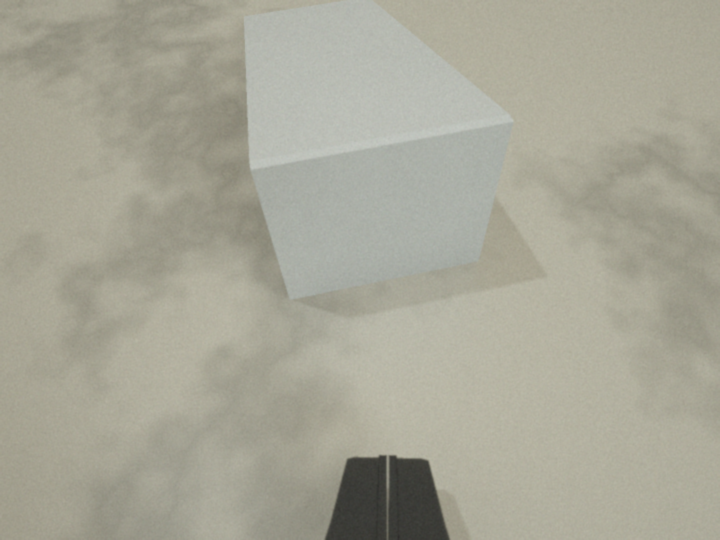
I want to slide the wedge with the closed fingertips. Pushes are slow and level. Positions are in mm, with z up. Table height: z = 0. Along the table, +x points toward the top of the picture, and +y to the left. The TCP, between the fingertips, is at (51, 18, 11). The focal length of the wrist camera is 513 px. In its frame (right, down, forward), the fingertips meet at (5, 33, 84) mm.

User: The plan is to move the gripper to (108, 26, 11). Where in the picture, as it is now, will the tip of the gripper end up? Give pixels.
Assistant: (344, 211)

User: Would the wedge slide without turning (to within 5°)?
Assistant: Yes.

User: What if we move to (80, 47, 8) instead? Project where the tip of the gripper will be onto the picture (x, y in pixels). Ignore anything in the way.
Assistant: (241, 329)

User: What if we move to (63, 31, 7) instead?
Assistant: (316, 414)
